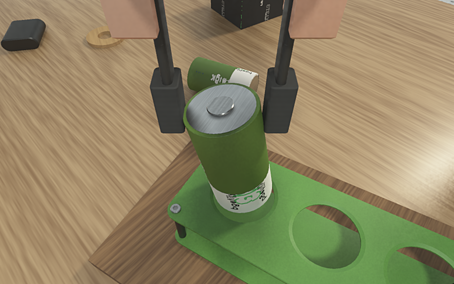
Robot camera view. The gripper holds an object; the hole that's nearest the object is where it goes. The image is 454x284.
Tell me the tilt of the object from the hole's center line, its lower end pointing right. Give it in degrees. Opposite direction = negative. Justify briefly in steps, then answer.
Lower end at (242, 186)
50 mm back along its center line: (225, 125)
If it were straight, that would be at (247, 125)
The difference has a component of 22.0 px left
At about 2.27 px/mm, that's 22.0 / 2.27 = 9.7 mm
Its back end leans asin(9.7 / 50) = 11° that way, so its lower end points right
So: 11
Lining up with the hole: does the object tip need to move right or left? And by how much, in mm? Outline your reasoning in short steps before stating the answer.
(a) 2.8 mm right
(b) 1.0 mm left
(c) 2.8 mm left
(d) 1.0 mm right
Lower end at (242, 186), hole at (243, 193)
Gap along the axis ≈ 5.3 mm
Pushed straight in, it lands at (242, 191)
Its miss has a component of 1.7 px left
Scale that way ≈ 1.73 px/mm
Offset = 1.7 / 1.73 = 1.0 mm
So: d
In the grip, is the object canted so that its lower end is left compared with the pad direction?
No
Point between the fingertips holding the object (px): (224, 123)
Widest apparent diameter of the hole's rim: 61 px
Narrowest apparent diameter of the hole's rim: 53 px
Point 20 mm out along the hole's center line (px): (245, 173)
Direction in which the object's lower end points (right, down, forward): [0.19, 0.64, 0.74]
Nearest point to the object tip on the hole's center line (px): (244, 188)
